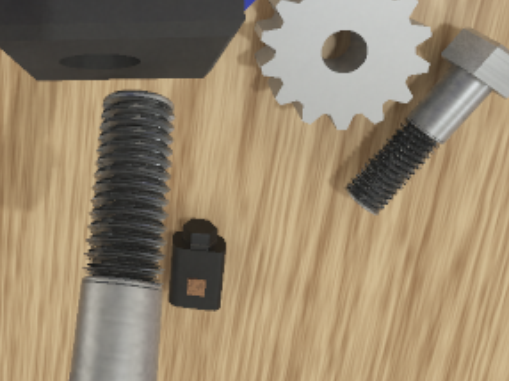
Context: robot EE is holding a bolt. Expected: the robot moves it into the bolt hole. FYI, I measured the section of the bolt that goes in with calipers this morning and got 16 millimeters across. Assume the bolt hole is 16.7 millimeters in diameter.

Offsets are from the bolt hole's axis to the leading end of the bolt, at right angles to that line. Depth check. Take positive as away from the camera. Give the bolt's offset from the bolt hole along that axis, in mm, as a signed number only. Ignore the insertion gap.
+9.1

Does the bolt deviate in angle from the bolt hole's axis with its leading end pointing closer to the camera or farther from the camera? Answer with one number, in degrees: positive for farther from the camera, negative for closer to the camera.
14

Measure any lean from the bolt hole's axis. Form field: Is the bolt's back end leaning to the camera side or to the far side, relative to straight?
The back end leans 14° to the camera side.

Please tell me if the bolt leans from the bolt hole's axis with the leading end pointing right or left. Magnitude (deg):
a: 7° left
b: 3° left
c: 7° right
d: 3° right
c

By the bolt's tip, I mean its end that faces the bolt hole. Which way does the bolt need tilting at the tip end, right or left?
Left
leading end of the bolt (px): (139, 102)
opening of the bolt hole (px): (99, 62)
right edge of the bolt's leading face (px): (172, 105)
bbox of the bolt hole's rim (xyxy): [58, 53, 140, 69]
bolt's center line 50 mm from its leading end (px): (114, 365)
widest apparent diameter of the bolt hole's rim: 82 px
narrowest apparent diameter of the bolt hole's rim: 15 px
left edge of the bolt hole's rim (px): (58, 62)
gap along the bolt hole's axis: 7.2 mm
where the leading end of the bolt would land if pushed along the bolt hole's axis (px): (138, 69)
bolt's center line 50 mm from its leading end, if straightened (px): (144, 356)
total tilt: 15°
